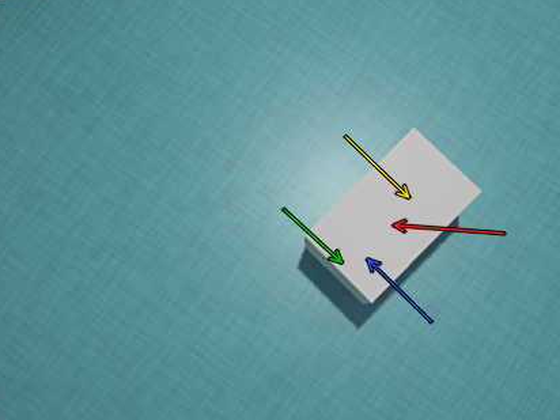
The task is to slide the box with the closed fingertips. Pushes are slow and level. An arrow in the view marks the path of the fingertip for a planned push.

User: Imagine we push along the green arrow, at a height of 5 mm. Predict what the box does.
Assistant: It slides, and turns counterclockwise by about 45° (seen from above).
